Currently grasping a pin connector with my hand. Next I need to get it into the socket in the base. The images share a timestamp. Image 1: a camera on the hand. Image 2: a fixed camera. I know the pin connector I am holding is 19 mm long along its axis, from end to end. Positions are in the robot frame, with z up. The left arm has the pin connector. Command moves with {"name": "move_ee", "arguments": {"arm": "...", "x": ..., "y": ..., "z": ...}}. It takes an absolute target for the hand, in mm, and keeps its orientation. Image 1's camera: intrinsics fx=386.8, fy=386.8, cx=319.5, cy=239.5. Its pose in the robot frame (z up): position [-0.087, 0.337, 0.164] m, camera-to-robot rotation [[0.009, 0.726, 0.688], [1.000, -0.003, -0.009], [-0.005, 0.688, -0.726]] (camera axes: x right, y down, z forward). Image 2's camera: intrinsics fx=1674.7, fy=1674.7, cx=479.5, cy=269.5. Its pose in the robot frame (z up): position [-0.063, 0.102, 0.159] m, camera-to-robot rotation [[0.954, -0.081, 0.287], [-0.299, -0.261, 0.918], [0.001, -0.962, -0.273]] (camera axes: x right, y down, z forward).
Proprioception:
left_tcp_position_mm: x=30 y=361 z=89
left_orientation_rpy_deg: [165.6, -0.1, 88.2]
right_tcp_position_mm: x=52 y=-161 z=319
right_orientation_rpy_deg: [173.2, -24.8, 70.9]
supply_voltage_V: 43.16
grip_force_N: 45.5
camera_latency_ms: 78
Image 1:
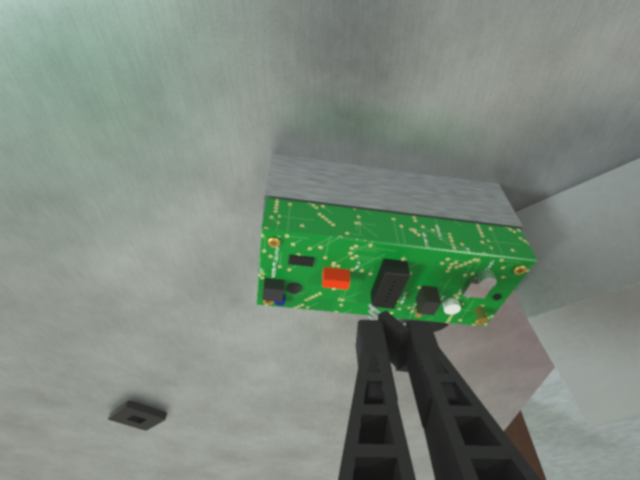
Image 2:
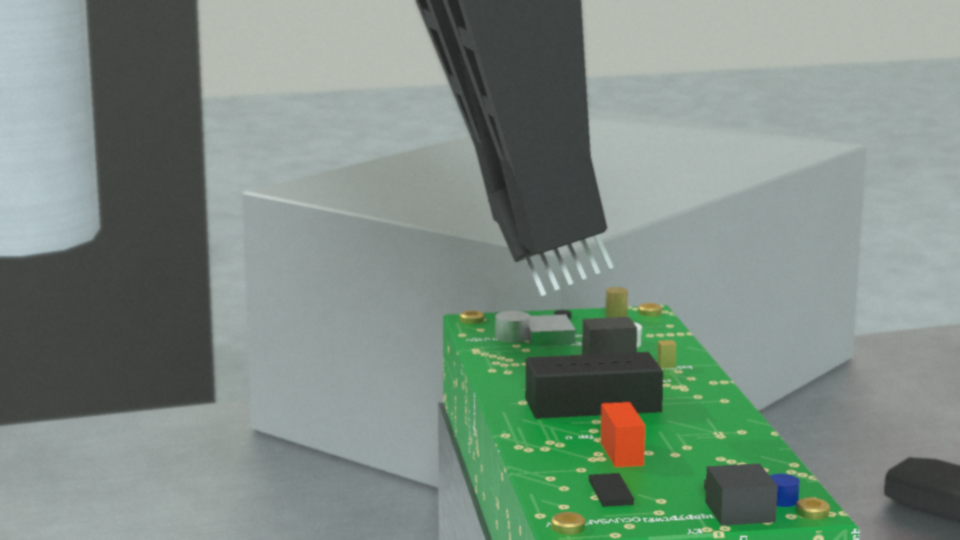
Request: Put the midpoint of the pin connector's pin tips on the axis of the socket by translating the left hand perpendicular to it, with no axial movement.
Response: {"name": "move_ee", "arguments": {"arm": "left", "x": 38, "y": 372, "z": 89}}
